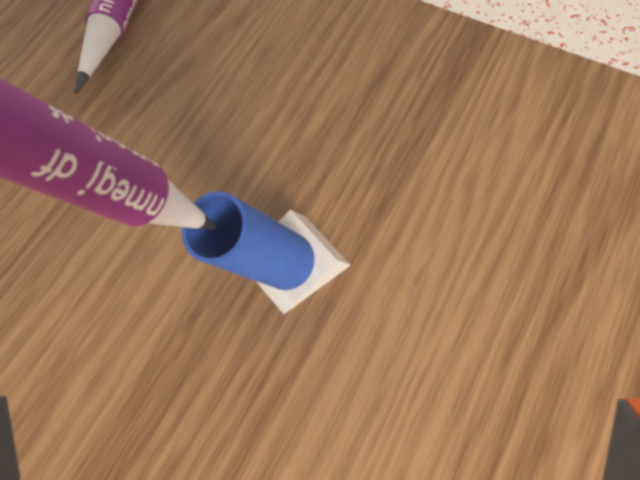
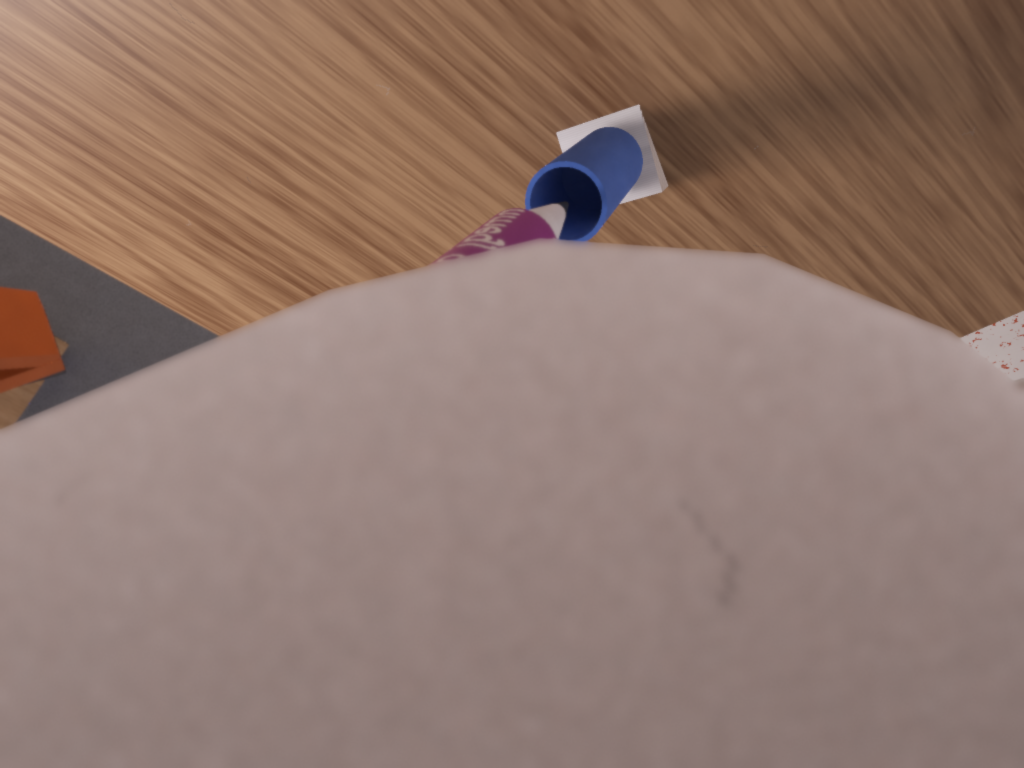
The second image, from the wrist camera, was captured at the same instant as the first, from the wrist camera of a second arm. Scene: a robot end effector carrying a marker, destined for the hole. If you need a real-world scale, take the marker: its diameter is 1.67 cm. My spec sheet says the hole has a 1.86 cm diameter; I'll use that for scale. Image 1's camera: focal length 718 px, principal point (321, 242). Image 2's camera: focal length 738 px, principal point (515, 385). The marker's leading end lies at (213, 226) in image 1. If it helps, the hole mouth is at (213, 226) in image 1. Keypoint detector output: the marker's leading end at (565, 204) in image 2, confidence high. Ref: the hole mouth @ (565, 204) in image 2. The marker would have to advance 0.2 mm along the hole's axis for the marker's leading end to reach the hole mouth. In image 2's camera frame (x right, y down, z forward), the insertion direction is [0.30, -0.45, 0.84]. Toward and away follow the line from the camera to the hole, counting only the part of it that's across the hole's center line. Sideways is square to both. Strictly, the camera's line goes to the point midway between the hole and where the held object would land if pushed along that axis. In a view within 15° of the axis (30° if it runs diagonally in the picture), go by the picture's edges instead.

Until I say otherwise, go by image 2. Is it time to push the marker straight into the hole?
Yes. It's lined up and straight, so slide it straight in.

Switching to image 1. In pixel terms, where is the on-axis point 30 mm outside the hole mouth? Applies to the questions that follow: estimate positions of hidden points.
(156, 200)

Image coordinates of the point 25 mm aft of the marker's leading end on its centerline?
(167, 205)

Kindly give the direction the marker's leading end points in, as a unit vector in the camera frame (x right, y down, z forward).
[0.34, 0.20, 0.92]

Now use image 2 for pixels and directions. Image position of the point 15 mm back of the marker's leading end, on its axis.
(549, 220)

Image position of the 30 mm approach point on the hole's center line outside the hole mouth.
(531, 237)

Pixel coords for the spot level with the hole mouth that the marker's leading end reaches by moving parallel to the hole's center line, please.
(565, 204)

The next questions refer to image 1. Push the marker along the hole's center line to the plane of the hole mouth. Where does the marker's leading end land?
(213, 226)
